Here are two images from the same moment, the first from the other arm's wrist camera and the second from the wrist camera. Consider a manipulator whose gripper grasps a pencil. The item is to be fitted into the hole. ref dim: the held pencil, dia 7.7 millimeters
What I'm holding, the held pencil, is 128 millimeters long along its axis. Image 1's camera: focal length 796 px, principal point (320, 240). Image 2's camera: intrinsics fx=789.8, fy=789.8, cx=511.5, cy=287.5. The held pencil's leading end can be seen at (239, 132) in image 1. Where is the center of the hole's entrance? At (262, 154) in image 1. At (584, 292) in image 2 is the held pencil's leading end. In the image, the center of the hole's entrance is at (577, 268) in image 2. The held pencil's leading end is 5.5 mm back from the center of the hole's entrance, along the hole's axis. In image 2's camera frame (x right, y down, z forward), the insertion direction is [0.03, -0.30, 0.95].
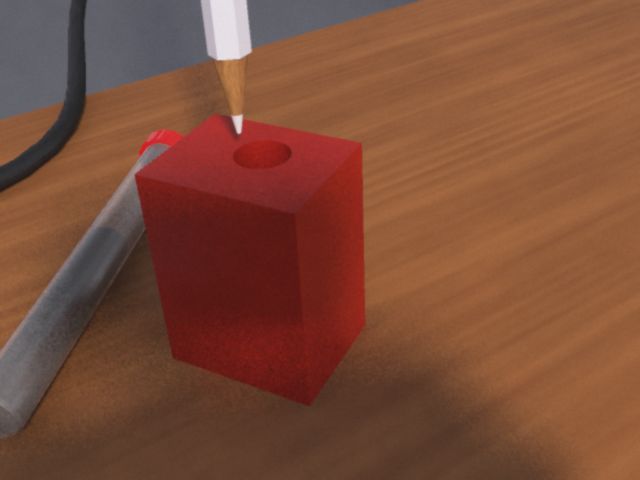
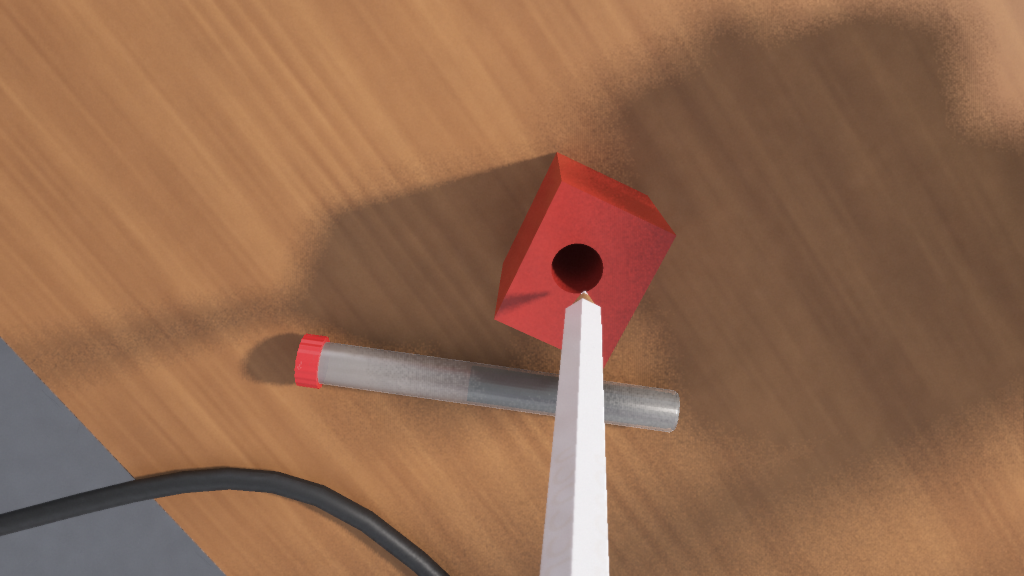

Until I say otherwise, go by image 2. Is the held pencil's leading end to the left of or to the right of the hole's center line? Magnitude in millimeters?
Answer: right, 0.6 mm
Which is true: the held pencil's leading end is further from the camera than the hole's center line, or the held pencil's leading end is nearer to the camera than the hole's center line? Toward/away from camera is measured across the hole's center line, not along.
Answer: further
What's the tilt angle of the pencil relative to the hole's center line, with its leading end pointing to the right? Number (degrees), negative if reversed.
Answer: 4
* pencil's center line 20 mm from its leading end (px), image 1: (226, 26)
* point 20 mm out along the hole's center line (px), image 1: (252, 55)
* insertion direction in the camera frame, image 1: [0.05, 0.82, 0.57]
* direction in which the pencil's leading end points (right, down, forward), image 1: [0.06, 0.85, 0.52]
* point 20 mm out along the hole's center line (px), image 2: (582, 296)
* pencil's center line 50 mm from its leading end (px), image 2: (581, 394)
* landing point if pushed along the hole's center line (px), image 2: (582, 285)
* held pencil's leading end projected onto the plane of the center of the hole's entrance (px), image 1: (242, 158)
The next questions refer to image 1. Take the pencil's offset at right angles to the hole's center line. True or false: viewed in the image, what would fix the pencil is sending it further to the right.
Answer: True
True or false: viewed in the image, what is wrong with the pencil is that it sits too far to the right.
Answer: False
